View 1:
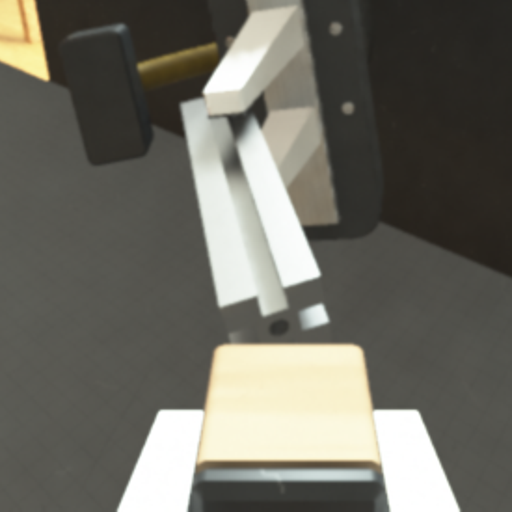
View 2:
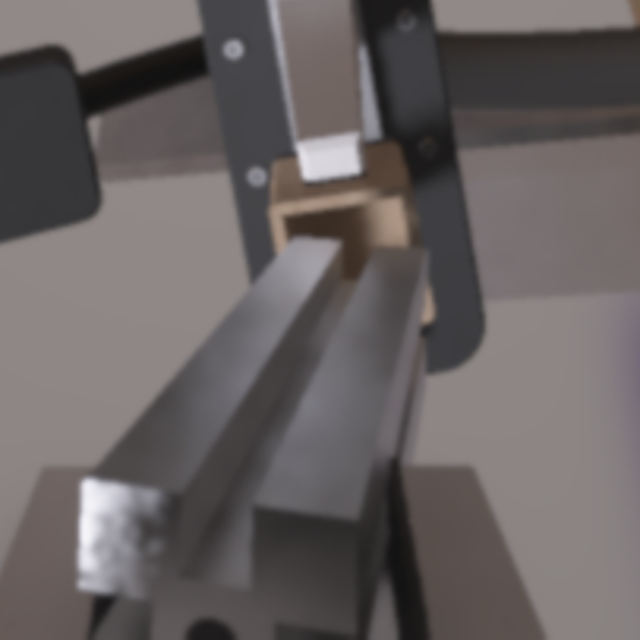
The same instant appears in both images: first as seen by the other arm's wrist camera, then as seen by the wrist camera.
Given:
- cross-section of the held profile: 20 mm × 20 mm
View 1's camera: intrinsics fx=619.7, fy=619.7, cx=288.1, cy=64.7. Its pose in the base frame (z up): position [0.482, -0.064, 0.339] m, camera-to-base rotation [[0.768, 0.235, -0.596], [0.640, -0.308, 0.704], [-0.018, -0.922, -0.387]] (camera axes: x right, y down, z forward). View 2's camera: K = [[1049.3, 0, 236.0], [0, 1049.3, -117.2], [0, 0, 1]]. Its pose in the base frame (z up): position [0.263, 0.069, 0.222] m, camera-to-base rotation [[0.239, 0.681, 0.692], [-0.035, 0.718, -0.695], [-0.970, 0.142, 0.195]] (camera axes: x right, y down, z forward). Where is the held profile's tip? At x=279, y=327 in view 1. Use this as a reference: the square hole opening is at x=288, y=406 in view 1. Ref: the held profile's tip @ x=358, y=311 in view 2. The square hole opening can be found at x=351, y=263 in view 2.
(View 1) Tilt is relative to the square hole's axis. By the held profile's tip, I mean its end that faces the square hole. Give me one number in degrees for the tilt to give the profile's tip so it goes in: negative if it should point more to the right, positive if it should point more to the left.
+14°

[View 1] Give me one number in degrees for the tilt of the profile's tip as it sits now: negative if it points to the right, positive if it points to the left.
-14°

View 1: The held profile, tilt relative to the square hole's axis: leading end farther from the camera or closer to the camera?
Farther

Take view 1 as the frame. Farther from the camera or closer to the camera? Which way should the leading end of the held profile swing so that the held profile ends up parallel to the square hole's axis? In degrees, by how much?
Closer, 8°

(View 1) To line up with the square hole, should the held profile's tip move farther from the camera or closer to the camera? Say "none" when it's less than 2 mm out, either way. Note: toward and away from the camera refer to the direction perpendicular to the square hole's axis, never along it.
none

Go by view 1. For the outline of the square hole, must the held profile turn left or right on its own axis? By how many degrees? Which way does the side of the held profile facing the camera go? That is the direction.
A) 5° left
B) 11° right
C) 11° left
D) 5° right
B

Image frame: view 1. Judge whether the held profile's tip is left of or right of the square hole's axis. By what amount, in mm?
Left, 1.8 mm

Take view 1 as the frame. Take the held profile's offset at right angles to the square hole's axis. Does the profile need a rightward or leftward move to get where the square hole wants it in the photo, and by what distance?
Rightward, 1.8 mm

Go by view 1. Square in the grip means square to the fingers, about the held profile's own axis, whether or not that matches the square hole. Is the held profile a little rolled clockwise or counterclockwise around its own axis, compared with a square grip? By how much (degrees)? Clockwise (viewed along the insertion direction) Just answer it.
Clockwise, 3°

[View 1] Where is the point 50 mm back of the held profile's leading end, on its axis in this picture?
x=237, y=186

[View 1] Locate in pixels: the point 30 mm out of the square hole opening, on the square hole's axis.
x=288, y=294

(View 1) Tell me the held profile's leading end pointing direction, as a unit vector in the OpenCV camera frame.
[0.24, 0.39, -0.89]

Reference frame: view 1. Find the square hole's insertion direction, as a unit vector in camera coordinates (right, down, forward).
[0.00, 0.27, -0.96]

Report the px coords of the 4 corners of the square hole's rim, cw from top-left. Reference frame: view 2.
x=281, y=215, x=401, y=196, x=421, y=312, x=302, y=329

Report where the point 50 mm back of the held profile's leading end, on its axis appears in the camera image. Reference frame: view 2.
x=300, y=444

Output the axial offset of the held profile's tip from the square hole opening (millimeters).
19.8 mm

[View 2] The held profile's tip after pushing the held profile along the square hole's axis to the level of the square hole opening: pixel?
x=351, y=253

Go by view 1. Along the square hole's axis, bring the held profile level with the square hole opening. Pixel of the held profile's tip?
x=277, y=407

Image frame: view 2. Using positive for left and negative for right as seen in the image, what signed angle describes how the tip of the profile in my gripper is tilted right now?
-9°

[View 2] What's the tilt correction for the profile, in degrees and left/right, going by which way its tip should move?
9° left
